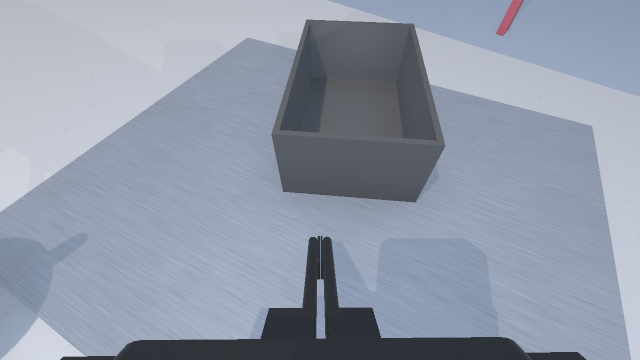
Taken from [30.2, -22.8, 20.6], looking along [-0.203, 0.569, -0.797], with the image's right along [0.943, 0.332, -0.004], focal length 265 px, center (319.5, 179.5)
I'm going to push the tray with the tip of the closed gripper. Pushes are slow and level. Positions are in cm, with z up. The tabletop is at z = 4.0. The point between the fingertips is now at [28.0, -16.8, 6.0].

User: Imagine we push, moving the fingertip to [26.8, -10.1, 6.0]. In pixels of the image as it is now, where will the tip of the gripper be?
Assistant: [335, 157]

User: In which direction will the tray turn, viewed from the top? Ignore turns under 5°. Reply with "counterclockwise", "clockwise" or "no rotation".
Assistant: no rotation
